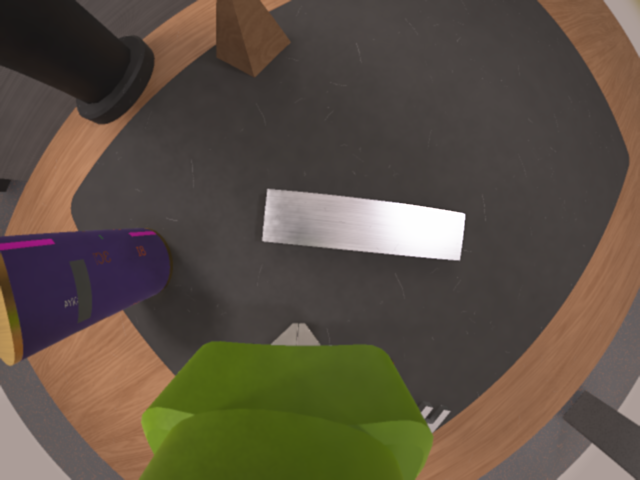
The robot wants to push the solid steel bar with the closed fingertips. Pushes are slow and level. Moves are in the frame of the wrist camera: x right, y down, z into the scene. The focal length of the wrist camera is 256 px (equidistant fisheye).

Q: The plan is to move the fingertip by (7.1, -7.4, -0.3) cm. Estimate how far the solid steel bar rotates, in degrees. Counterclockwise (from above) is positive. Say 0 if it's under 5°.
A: 21

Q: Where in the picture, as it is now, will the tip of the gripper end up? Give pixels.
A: (405, 218)
